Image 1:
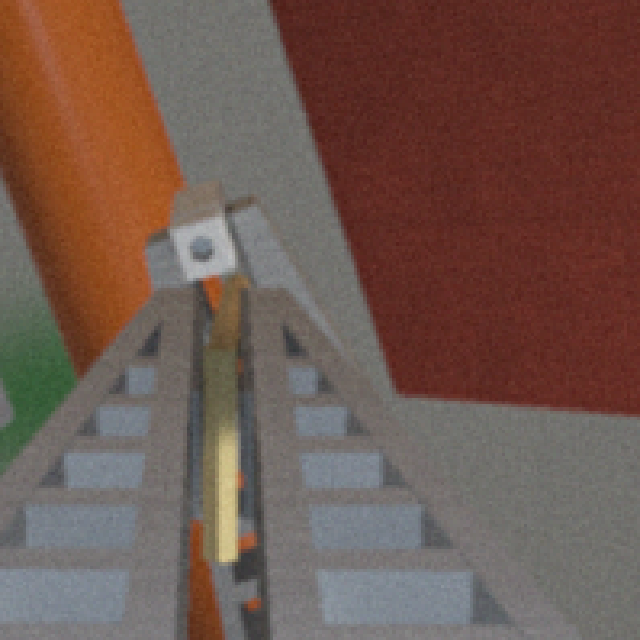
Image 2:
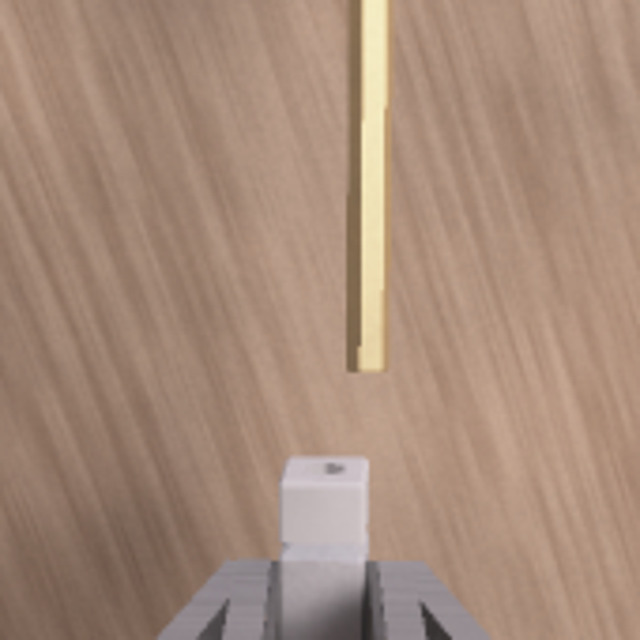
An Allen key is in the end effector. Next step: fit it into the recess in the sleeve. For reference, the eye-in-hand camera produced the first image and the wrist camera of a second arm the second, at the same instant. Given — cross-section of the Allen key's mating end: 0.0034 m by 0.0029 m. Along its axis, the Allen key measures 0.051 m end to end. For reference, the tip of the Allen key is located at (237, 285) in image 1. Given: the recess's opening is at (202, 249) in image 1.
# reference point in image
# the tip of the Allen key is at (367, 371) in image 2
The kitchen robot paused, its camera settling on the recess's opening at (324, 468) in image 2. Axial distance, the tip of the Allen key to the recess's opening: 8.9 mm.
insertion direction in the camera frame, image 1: [0.04, -0.24, 0.97]
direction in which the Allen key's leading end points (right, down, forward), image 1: [0.08, -0.11, 0.99]
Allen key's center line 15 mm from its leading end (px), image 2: (369, 172)
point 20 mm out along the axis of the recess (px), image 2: (323, 218)
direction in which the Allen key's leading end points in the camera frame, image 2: [0.00, 0.99, 0.15]
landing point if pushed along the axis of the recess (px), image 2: (367, 482)
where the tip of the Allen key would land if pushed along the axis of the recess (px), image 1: (236, 266)
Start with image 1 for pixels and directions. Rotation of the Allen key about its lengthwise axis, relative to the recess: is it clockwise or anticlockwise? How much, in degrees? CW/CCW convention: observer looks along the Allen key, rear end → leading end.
Hard to tell from this view: somewhere between 30.0 deg clockwise and 0.0 deg. A closer look or another angle would help.
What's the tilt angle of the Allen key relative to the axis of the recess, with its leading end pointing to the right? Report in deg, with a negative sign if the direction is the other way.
2.6
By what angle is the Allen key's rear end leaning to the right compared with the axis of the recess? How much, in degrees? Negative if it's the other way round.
-2.6
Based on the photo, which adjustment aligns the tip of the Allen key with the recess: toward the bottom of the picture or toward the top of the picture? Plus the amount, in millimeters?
2 mm up
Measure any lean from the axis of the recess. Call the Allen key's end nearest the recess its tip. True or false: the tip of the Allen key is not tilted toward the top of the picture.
True
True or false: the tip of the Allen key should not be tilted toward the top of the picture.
False
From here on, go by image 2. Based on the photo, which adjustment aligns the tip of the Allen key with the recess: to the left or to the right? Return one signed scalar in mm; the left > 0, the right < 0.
3
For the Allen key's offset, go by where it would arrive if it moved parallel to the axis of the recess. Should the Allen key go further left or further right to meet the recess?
left
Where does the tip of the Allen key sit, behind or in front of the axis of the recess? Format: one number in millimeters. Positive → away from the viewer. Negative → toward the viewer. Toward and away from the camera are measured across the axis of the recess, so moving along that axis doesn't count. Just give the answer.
-4
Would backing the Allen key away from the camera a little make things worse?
No
